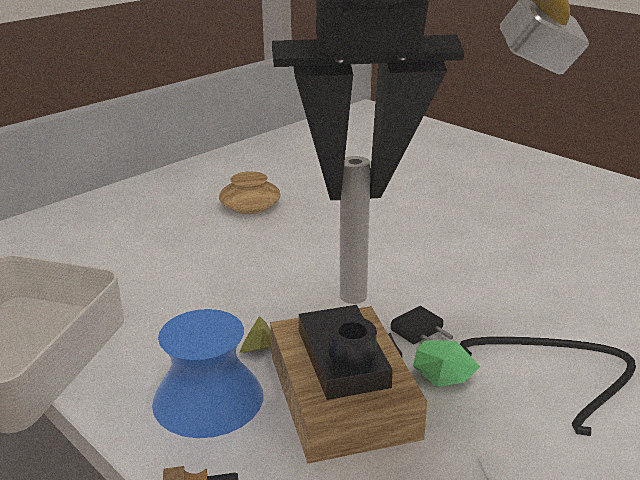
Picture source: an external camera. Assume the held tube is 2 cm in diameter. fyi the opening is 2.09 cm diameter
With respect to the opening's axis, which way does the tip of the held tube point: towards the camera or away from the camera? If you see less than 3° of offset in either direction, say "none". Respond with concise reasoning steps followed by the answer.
If it were straight, the held tube would be seen about 57° from end-on
It's seen about 56° from end-on
Its upper end leans 57 - 56 = 1° towards the camera, so its tip points away from the camera
Answer: none
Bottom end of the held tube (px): (353, 296)
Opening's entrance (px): (352, 329)
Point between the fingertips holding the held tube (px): (354, 197)
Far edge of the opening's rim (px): (352, 321)
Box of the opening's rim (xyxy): [338, 321, 366, 338]
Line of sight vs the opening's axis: 54°
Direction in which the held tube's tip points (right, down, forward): [0.01, 0.87, 0.49]
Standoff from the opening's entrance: 29.6 mm
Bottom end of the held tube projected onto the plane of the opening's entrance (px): (352, 329)
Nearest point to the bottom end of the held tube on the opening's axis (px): (353, 296)
